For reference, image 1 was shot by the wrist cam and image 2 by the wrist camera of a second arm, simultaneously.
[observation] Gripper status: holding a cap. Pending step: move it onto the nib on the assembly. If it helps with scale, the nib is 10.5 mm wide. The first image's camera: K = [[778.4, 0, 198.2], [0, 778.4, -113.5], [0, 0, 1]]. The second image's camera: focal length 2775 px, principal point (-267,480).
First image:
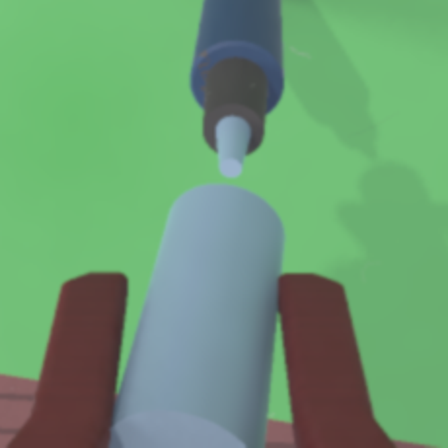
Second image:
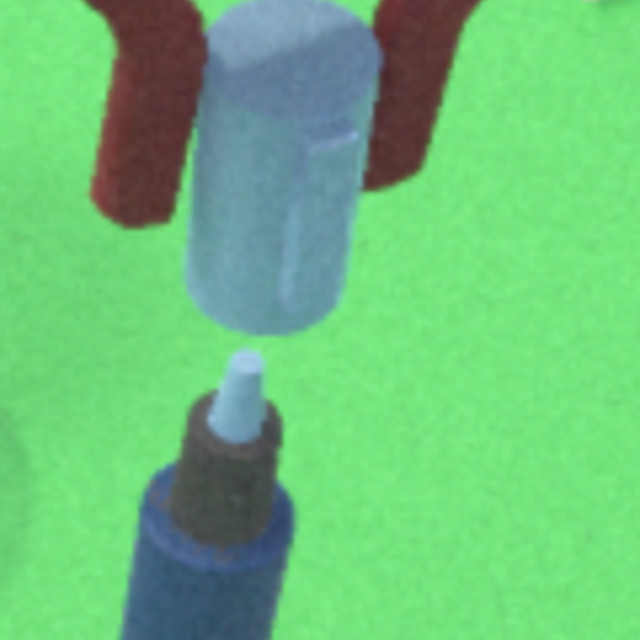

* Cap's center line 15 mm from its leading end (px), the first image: (206,334)
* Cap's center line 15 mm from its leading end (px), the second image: (277,166)
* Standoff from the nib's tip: 11.7 mm
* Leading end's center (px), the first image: (226,229)
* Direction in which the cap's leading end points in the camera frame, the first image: [0.18, -0.36, 0.92]
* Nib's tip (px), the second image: (247,361)
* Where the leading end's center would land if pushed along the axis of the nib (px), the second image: (247,363)
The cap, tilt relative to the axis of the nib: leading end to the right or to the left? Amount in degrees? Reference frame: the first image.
5 deg right
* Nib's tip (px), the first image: (230,168)
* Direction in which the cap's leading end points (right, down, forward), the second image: [0.08, 0.59, 0.81]
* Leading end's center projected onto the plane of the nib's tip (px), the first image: (230,169)
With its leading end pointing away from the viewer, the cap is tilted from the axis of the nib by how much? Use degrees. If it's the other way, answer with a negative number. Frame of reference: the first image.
-4
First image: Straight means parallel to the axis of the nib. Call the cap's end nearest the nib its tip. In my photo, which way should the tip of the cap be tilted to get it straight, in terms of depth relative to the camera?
Away from the camera
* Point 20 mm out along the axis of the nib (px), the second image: (276,209)
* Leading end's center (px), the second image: (264,276)
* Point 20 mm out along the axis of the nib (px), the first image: (222,279)
